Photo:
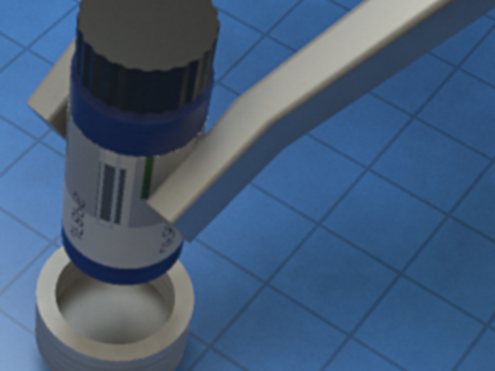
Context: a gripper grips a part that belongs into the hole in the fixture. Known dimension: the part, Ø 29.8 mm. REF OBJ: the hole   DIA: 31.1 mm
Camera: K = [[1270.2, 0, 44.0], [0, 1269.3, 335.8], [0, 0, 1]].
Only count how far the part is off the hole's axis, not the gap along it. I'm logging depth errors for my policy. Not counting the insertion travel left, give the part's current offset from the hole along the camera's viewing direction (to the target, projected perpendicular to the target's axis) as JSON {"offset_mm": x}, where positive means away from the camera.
{"offset_mm": 1}
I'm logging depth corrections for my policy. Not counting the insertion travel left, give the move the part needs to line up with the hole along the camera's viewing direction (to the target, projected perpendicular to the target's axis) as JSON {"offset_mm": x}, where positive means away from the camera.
{"offset_mm": -1}
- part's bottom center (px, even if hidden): [121, 240]
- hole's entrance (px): [115, 293]
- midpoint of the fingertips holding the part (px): [106, 172]
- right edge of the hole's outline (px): [175, 301]
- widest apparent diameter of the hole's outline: 120 px
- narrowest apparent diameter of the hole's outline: 98 px
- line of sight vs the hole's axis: 35°
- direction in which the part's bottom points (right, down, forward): [-0.02, 0.54, 0.84]
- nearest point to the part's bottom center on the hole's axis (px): [121, 244]
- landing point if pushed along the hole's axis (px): [115, 290]
